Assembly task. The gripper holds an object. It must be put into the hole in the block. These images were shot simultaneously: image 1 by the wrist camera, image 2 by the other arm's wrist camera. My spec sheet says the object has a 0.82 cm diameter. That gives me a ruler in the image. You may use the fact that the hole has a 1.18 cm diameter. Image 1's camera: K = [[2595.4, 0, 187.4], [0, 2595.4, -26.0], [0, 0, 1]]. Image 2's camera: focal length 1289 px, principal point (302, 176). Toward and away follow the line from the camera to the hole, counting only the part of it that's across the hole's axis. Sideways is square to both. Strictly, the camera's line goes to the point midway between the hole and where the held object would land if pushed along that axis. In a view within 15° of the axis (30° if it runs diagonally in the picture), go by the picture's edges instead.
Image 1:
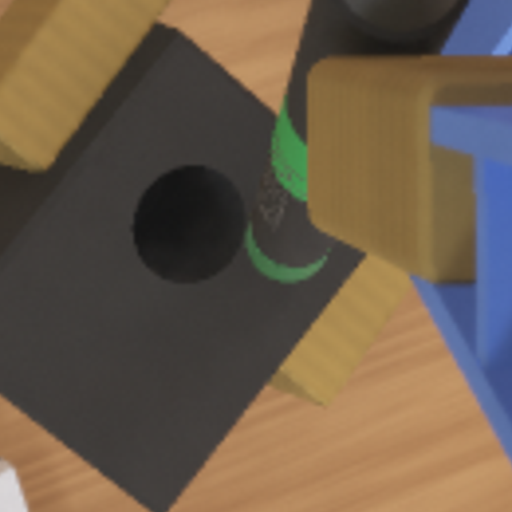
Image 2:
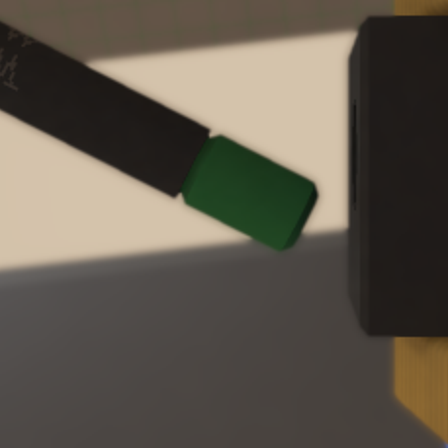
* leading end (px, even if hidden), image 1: (287, 240)
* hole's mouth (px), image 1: (189, 224)
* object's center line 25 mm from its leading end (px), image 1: (302, 205)
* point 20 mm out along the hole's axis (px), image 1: (265, 269)
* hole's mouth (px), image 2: (354, 154)
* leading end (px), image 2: (305, 221)
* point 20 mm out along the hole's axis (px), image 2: (164, 154)
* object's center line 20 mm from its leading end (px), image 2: (130, 132)
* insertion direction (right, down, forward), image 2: [1.00, 0.00, 0.00]
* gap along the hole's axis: 0.0051 m
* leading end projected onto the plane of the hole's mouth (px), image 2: (356, 221)
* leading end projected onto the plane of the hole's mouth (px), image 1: (268, 229)

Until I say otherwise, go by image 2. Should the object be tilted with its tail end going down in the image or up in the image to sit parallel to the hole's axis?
down

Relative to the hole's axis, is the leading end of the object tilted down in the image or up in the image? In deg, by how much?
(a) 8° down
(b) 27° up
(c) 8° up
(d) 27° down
d

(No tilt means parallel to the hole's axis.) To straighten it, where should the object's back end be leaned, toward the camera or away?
It should be leaned away from the camera.

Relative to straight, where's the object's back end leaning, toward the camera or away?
It's leaning toward the camera.

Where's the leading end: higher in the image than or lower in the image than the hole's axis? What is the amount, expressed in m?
lower, 0.0070 m

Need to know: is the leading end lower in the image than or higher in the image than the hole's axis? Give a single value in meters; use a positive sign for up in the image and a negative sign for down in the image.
-0.0070

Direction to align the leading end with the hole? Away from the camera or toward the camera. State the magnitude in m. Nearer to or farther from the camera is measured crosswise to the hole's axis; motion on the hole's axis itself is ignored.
away, 0.0045 m

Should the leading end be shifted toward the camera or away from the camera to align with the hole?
away
